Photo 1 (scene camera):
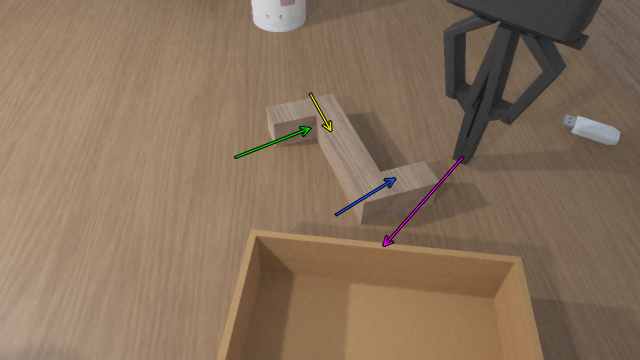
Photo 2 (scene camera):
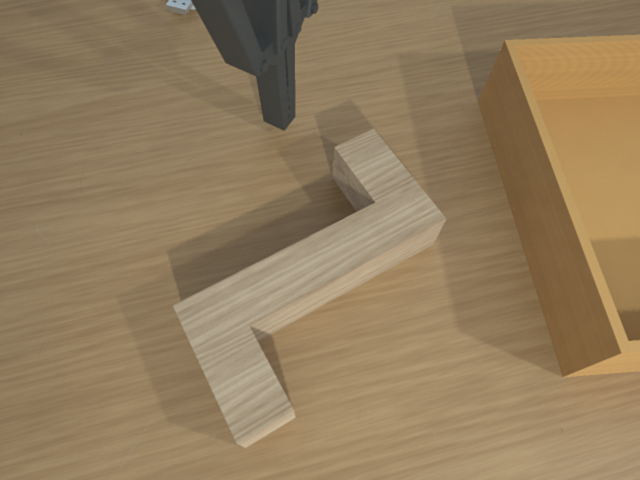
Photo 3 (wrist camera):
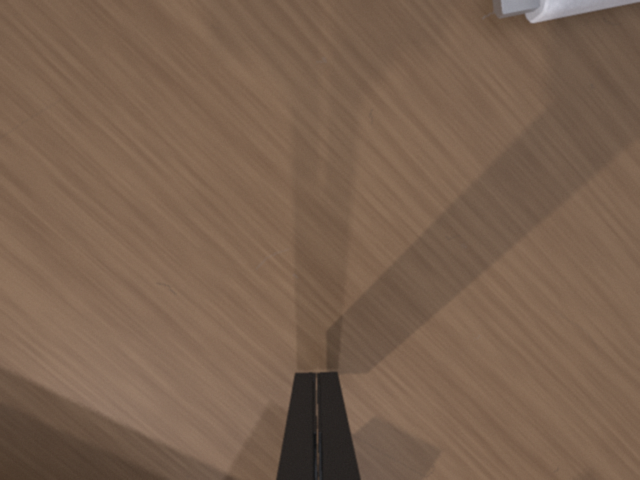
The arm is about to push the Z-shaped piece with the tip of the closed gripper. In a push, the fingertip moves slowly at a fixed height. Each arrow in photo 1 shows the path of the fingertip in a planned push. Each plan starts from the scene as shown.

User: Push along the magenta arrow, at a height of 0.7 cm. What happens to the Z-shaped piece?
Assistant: It slides, and turns clockwise by about 30° (seen from above).

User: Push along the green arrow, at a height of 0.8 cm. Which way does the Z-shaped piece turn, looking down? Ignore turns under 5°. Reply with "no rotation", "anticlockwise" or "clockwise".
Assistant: clockwise
